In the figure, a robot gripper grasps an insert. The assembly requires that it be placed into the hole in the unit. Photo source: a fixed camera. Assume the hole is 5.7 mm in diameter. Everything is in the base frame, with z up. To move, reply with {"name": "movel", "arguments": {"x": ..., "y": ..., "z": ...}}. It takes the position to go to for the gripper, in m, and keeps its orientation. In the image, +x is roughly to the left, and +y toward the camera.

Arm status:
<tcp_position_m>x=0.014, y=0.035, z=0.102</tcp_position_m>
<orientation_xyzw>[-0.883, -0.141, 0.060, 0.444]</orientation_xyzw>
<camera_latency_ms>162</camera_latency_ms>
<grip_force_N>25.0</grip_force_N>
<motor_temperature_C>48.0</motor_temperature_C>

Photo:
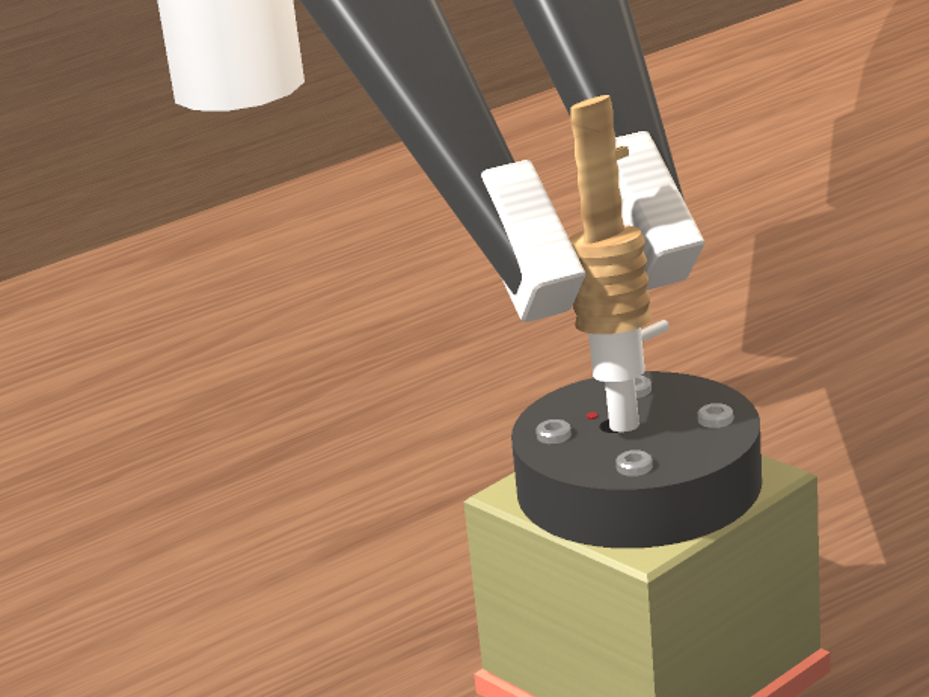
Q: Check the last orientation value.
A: [-0.883, -0.141, 0.060, 0.444]
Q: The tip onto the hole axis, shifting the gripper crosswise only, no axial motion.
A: {"name": "movel", "arguments": {"x": 0.015, "y": 0.031, "z": 0.102}}
